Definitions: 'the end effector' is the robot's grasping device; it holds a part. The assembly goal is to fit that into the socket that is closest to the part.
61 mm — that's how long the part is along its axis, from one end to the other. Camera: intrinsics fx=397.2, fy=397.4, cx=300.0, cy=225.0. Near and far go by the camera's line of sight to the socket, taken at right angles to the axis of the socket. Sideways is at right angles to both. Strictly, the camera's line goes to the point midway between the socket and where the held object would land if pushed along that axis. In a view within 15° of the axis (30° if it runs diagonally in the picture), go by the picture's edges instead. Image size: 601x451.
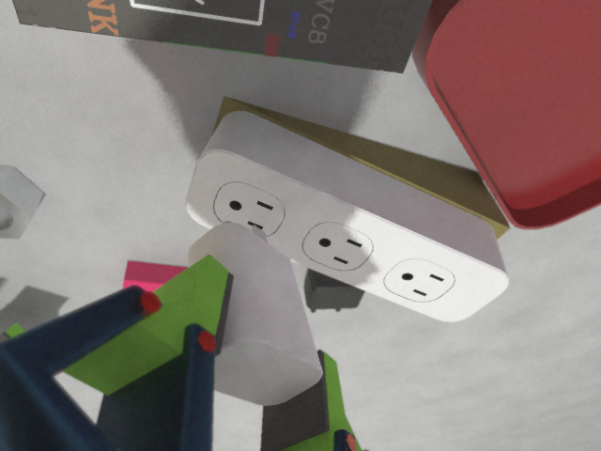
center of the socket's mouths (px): (248,211)
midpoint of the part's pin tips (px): (237,232)
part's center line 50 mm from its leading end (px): (255,342)
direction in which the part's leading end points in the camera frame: [-0.22, -0.65, 0.73]
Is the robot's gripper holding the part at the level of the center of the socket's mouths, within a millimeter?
no
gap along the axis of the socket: 14.5 mm
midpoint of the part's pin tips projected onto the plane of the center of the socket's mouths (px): (246,208)
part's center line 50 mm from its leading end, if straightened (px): (194,346)
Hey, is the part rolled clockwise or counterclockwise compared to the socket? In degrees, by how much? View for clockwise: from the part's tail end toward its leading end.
clockwise, 29°
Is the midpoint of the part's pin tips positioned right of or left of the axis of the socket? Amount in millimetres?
left, 1.1 mm
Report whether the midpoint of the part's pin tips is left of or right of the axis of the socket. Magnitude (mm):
left, 1.1 mm
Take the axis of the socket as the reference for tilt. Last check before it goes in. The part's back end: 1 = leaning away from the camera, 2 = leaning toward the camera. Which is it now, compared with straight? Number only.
2
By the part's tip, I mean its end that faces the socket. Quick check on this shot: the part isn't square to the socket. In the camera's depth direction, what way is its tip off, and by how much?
Away from the camera, 9°
